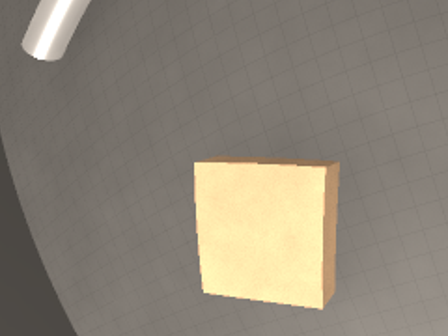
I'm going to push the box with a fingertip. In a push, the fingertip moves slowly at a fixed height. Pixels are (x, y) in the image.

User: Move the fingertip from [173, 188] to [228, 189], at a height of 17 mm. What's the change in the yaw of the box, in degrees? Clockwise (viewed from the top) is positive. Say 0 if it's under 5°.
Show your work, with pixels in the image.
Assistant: In the image, it goes mostly right.
The center of mass is at [264, 229]. Projected to the push's height, it's at [260, 231].
The push's line passes above the center of mass.
Pushing right, above the center of mass, turns it clockwise.
Answer: 14
